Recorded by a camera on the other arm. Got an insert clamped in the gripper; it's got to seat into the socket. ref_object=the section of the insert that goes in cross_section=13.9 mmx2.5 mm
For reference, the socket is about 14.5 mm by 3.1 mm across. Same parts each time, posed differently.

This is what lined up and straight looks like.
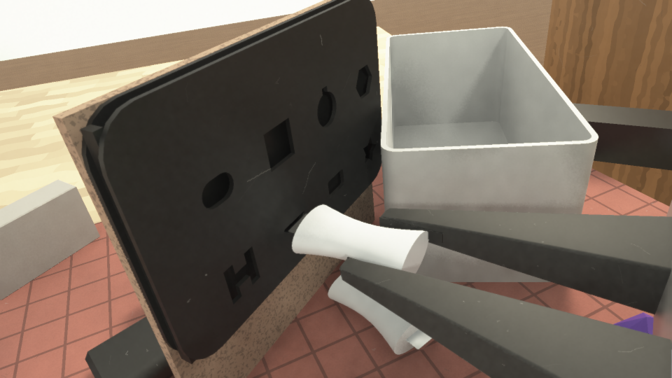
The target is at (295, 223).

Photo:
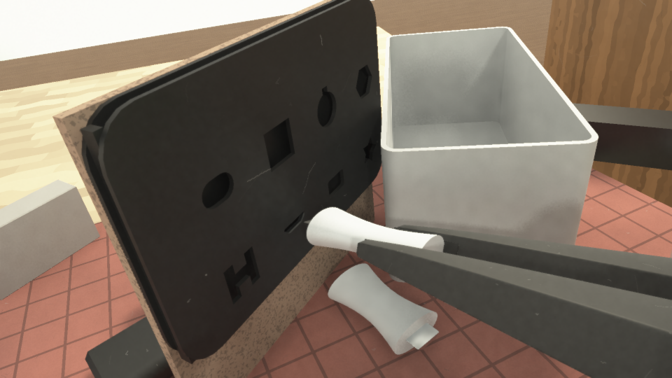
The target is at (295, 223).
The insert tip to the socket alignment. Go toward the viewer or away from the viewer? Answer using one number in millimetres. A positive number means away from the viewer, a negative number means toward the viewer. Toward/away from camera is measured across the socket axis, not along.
-2.5

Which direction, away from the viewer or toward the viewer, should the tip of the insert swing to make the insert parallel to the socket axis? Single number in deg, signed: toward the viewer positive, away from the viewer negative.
2.2

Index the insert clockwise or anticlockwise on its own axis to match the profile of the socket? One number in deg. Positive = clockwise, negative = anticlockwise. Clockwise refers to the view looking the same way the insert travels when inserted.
-25.1
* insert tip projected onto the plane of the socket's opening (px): (299, 218)
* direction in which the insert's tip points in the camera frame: [-0.83, -0.20, 0.51]
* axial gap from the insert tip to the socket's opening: 6.6 mm

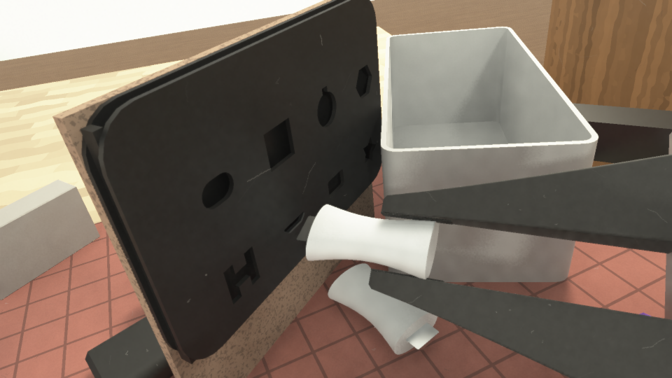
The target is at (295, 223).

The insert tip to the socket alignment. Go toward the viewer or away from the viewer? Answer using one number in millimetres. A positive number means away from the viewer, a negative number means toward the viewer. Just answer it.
3.0

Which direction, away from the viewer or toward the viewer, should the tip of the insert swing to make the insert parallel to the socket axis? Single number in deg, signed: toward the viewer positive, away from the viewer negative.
-7.2

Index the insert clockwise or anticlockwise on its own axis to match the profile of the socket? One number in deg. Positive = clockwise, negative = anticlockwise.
9.3
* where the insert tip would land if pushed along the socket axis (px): (290, 225)
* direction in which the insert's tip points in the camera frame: [-0.93, -0.10, 0.35]
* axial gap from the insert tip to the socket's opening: 6.4 mm

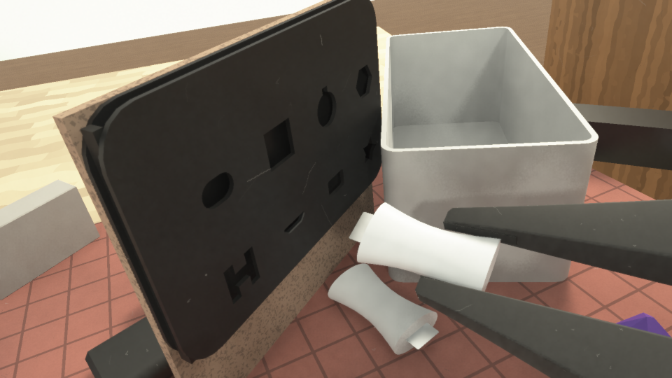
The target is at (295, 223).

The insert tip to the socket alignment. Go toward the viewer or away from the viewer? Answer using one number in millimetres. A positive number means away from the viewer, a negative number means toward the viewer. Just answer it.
-1.9

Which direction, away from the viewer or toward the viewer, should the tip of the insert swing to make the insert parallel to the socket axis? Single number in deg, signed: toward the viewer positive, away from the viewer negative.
-4.4

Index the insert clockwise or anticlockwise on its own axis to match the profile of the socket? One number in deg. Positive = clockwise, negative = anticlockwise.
18.4
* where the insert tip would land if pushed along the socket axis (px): (301, 211)
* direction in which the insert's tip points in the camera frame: [-0.87, -0.27, 0.42]
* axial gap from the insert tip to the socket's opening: 27.4 mm

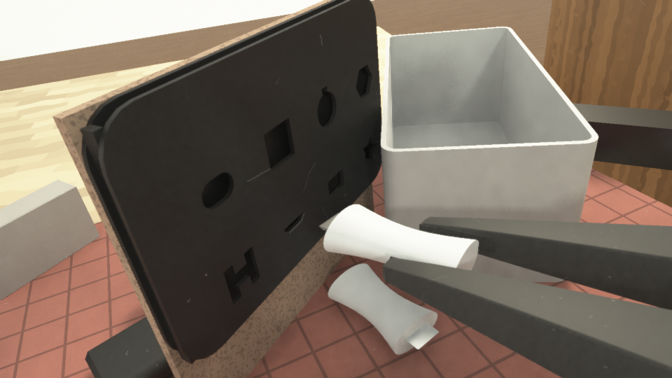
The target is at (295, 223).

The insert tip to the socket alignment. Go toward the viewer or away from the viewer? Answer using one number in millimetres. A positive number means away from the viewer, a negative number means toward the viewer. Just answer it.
12.5

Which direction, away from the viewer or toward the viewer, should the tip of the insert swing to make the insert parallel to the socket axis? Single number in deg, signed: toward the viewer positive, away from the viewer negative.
0.6

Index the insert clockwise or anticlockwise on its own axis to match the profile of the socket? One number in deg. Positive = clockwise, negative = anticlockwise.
-11.3
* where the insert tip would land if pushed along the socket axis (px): (282, 209)
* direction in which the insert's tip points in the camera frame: [-0.84, -0.24, 0.49]
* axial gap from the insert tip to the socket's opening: 22.4 mm

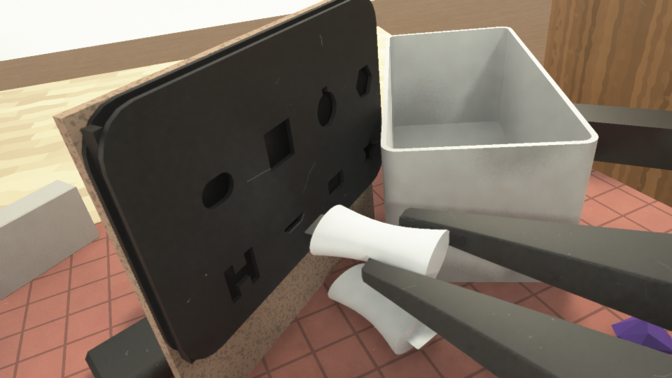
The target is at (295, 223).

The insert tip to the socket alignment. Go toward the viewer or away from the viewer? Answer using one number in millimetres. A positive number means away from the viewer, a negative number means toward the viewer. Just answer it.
1.2

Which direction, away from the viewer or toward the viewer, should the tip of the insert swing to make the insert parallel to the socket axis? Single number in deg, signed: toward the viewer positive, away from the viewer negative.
-1.2

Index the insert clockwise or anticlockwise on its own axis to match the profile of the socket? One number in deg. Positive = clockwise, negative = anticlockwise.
0.0
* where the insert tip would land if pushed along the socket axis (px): (294, 220)
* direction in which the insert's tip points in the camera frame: [-0.87, -0.19, 0.46]
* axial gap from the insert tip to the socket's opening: 9.5 mm

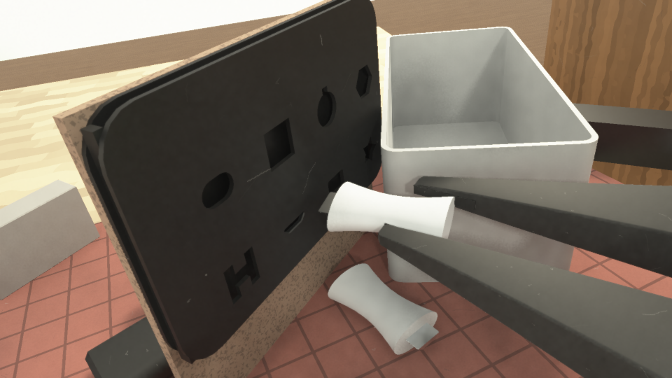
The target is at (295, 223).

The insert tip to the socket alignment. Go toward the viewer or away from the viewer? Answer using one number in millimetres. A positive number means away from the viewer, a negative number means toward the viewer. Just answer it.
-7.7

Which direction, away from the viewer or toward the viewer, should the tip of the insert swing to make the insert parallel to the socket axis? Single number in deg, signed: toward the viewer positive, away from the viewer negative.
-6.8

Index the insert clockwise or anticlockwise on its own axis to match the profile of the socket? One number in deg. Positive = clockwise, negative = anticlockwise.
4.8
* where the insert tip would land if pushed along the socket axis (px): (311, 200)
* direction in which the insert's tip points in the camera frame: [-0.92, -0.13, 0.37]
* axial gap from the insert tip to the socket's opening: 6.9 mm

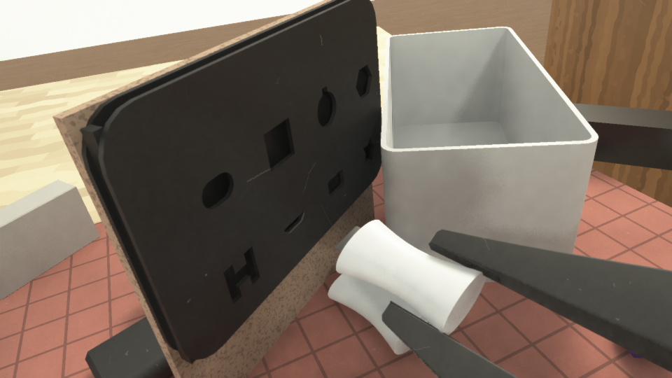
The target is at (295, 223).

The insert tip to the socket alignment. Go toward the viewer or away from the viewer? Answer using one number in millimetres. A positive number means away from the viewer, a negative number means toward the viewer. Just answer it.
0.0

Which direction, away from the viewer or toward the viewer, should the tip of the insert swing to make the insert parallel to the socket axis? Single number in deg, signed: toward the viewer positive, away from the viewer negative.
6.8

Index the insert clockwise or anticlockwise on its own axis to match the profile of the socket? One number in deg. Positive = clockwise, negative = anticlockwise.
10.4
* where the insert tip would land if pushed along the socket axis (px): (295, 223)
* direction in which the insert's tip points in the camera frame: [-0.73, -0.34, 0.59]
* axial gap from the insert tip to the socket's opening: 25.2 mm
